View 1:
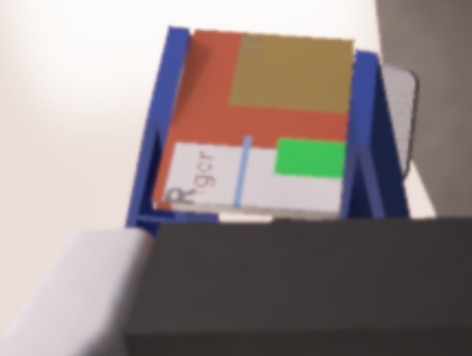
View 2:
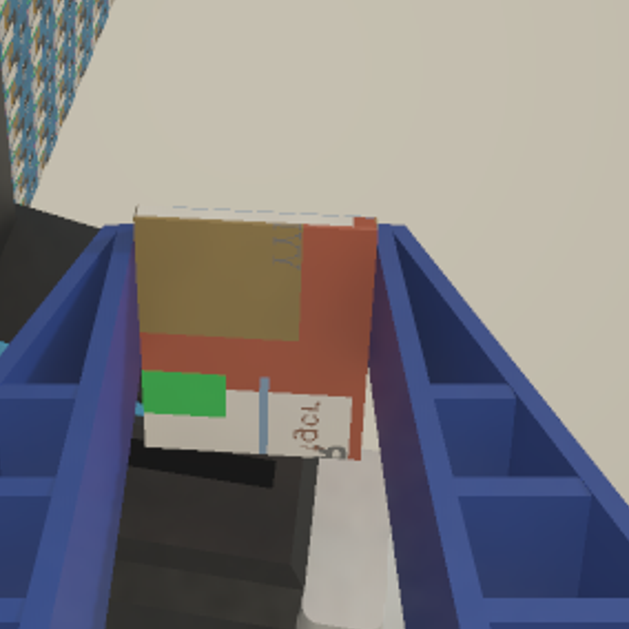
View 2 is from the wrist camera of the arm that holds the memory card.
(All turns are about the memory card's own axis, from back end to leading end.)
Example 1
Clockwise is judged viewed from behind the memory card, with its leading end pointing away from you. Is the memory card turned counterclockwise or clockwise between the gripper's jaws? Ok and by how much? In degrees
4 deg clockwise
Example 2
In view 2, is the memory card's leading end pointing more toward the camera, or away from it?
away
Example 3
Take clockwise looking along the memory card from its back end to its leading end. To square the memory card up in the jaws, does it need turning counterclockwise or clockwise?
counterclockwise
